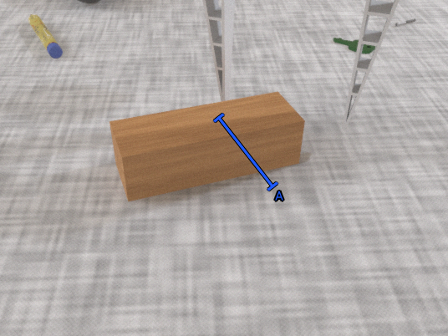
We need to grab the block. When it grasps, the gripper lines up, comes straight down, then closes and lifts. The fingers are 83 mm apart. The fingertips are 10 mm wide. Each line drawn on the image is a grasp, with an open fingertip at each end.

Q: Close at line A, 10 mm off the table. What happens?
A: It's held firmly, and lifts cleanly.
